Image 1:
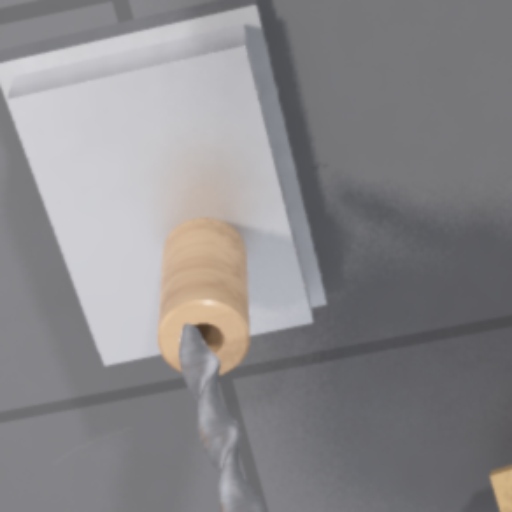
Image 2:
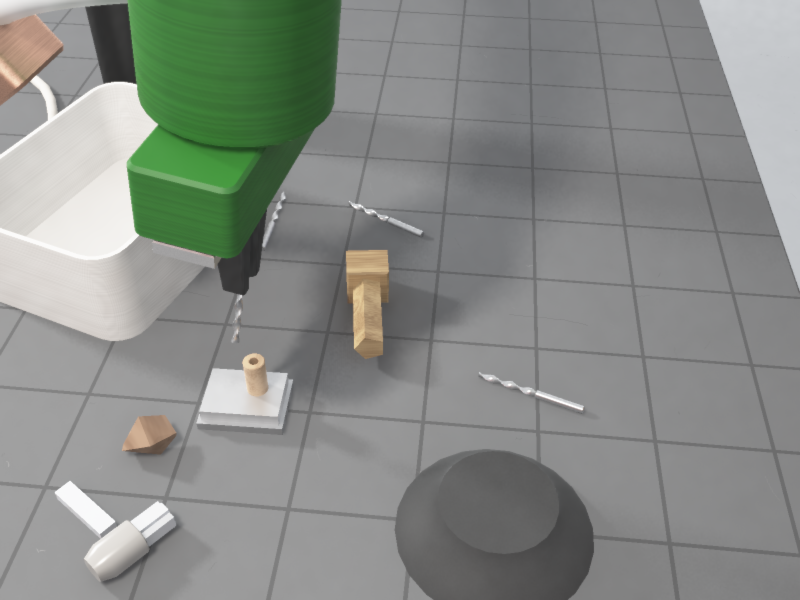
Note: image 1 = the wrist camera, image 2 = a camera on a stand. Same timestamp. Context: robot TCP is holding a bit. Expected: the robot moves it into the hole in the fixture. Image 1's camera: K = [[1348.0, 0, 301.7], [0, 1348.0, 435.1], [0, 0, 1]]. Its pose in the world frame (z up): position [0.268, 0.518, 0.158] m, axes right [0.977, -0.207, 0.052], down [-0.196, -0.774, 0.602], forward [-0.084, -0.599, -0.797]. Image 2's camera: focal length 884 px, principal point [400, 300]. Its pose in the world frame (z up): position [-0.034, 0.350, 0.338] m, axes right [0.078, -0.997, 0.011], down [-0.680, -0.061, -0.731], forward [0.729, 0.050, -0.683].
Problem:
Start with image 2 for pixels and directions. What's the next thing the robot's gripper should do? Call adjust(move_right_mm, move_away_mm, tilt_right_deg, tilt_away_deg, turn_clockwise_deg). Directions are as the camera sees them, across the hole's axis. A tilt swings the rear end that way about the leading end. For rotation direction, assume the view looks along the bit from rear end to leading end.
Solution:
adjust(7.1, -3.3, -12, -6, 0)
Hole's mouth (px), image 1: [203, 341]
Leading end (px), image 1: [192, 337]
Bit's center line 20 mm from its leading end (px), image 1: [232, 474]
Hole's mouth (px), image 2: [253, 361]
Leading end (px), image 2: [235, 342]
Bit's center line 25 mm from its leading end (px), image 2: [239, 298]
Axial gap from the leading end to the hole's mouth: 11 mm
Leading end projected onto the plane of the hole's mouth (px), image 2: [237, 358]
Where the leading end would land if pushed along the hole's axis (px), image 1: [194, 281]

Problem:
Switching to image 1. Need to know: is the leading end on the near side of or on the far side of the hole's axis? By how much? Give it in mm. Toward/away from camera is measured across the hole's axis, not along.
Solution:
Near side, 8 mm

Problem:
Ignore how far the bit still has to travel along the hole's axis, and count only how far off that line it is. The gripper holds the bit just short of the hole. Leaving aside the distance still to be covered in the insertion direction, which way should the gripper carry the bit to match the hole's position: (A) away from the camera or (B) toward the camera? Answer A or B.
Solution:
A
